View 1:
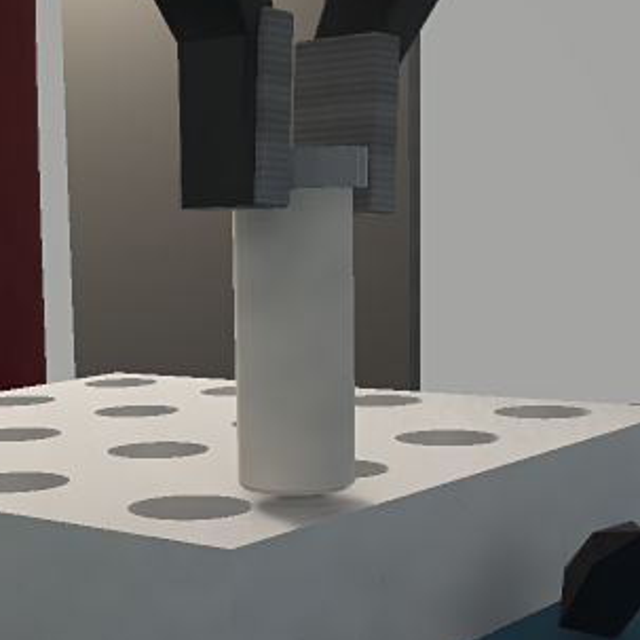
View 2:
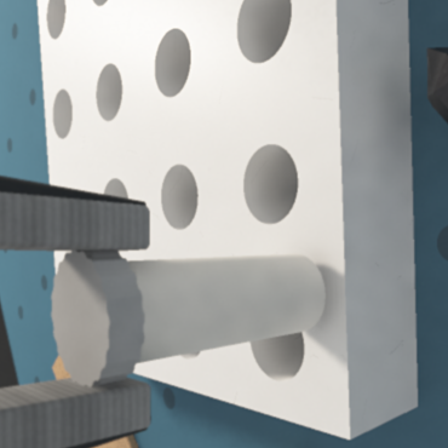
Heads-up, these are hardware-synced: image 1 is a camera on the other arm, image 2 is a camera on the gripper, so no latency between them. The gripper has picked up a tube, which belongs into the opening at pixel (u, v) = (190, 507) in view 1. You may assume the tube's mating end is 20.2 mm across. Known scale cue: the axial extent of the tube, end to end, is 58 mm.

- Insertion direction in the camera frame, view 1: [0.05, 0.99, 0.16]
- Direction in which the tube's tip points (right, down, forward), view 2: [0.72, -0.05, 0.69]

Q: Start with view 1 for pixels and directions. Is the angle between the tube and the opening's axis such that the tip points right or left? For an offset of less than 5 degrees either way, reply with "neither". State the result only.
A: neither
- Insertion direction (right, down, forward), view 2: [0.70, -0.07, 0.71]
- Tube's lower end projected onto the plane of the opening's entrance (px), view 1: x=296, y=500
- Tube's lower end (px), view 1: x=296, y=486
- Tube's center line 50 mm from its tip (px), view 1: x=291, y=198
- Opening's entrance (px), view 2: x=275, y=342
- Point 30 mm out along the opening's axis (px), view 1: x=185, y=335
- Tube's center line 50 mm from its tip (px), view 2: x=117, y=313

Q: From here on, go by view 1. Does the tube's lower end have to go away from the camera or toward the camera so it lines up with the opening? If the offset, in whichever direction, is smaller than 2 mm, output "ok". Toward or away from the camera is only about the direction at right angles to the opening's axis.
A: Toward

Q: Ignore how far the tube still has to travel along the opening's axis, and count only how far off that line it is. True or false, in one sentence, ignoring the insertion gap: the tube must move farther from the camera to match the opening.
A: False, it must not move farther from the camera.
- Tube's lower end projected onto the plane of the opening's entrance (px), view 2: x=305, y=291
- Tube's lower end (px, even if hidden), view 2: x=298, y=292

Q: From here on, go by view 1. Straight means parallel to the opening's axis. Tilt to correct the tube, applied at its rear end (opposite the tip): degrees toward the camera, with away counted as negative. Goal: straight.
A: 2°

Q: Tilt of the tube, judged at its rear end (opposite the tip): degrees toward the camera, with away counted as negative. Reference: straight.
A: -2°
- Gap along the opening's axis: 2.4 mm

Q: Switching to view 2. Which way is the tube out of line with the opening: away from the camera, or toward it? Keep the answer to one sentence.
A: It is out of line toward the camera.

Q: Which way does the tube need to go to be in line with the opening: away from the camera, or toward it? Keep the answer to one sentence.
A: It needs to go away from the camera.
